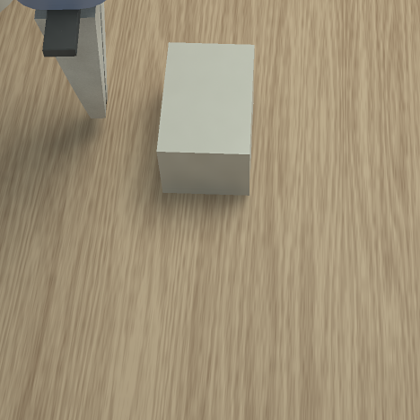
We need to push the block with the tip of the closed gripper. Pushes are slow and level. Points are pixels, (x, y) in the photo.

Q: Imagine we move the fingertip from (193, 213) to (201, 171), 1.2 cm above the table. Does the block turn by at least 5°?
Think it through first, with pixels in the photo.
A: In the photo, it goes mostly up.
The center of mass is at (208, 118). Projected to the push's height, it's at (209, 128).
The push's line passes through the center of mass.
Pushing up, through the center of mass, slides it with almost no turn.
Answer: No.
